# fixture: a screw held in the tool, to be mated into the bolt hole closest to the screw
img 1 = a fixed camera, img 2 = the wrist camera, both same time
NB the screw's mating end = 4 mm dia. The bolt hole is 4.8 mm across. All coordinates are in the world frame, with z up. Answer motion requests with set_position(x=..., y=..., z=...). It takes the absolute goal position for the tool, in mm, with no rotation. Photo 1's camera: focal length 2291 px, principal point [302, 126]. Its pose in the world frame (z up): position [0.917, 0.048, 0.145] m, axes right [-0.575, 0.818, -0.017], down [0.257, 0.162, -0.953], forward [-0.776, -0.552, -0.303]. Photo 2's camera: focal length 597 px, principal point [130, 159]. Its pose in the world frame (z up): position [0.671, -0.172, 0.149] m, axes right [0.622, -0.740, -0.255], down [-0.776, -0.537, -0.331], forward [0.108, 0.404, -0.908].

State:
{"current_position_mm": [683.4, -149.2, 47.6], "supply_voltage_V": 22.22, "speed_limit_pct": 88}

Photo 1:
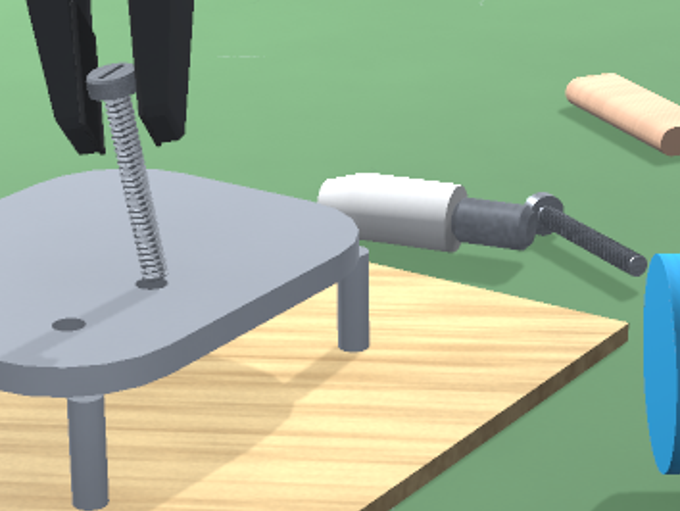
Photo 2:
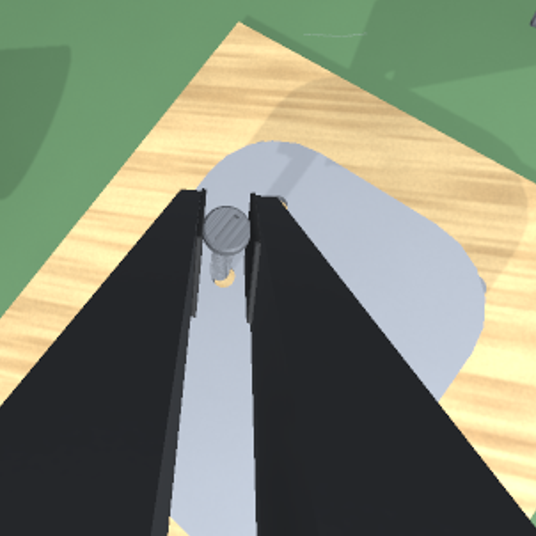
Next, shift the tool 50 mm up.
set_position(x=683.4, y=-149.2, z=97.6)
